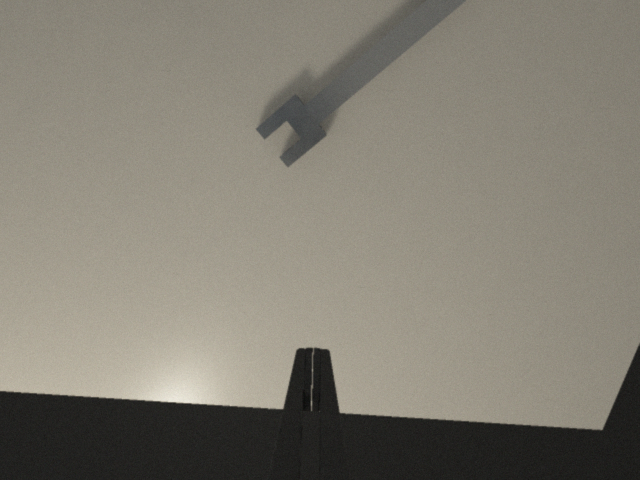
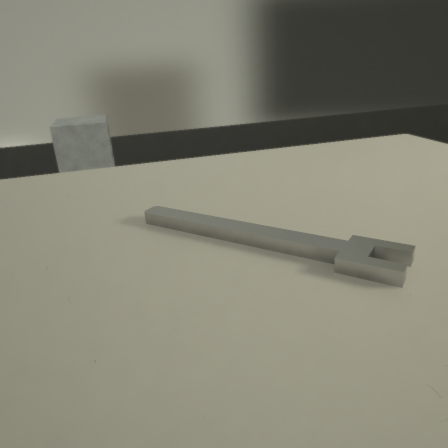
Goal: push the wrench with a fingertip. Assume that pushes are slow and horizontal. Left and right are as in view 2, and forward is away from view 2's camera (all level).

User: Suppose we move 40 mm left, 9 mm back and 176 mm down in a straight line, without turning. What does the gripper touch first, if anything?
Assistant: Nothing
